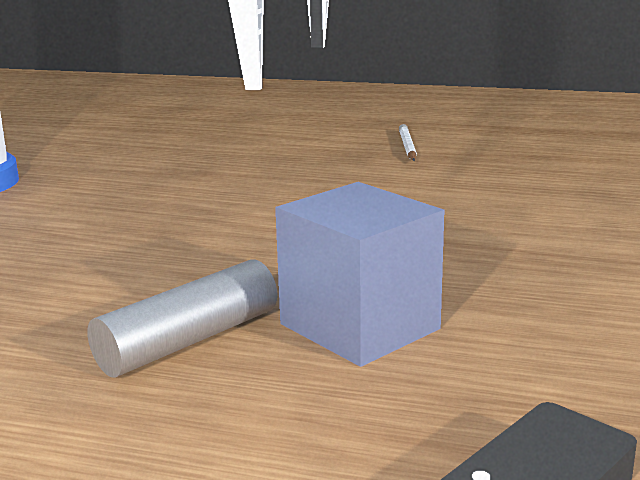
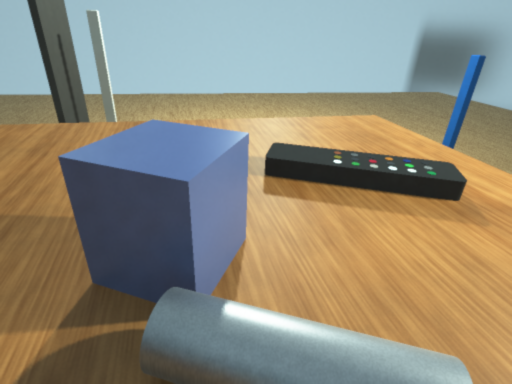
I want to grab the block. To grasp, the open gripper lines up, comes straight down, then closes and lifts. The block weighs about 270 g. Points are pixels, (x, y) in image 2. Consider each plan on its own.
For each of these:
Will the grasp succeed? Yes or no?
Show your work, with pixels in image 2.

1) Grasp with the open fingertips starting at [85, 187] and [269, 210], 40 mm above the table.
Way in: clear.
The fingers overlap it by 32 mm from their tips.
Width at the pads: 63 mm
Once gripped, the pads press on it about 10° from head-on.
Weight: about 270 g
Center of mass: [172, 206], 2 mm horizontally from the middle of where it's gripped
The pads can hold that.
Answer: Yes

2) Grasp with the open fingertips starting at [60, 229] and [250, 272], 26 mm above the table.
Way in: clear.
The fingers overlap it by 46 mm from their tips.
Width at the pads: 62 mm
Once gripped, the pads press on it head-on.
Weight: about 270 g
Center of mass: [172, 206], 26 mm horizontally from the middle of where it's gripped
The pads can hold that.
Answer: Yes

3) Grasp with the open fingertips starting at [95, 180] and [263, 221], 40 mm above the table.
Way in: clear.
The fingers overlap it by 31 mm from their tips.
Width at the pads: 62 mm
Once gripped, the pads press on it head-on.
Weight: about 270 g
Center of mass: [172, 206], 4 mm horizontally from the middle of where it's gripped
The pads can hold that.
Answer: Yes

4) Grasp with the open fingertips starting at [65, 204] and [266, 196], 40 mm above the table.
Way in: clear.
The fingers overlap it by 32 mm from their tips.
Width at the pads: 72 mm
Once gripped, the pads press on it about 25° from head-on.
Weight: about 270 g
Center of mass: [172, 206], 1 mm horizontally from the middle of where it's gripped
The pads can hold that.
Answer: Yes

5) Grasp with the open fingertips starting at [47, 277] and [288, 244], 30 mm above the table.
Way in: clear.
The fingers overlap it by 42 mm from their tips.
They meet a corner or a slope.
That's too steep for friction to hold.
Answer: No

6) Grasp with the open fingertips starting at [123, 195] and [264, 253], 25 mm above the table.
Way in: clear.
The fingers overlap it by 47 mm from their tips.
Width at the pads: 64 mm
Once gripped, the pads press on it about 10° from head-on.
Weight: about 270 g
Center of mass: [172, 206], 5 mm horizontally from the middle of where it's gripped
The pads can hold that.
Answer: Yes

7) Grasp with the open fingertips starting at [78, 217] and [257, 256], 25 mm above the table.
Way in: clear.
The fingers overlap it by 47 mm from their tips.
Width at the pads: 62 mm
Once gripped, the pads press on it head-on.
Weight: about 270 g
Center of mass: [172, 206], 13 mm horizontally from the middle of where it's gripped
The pads can hold that.
Answer: Yes
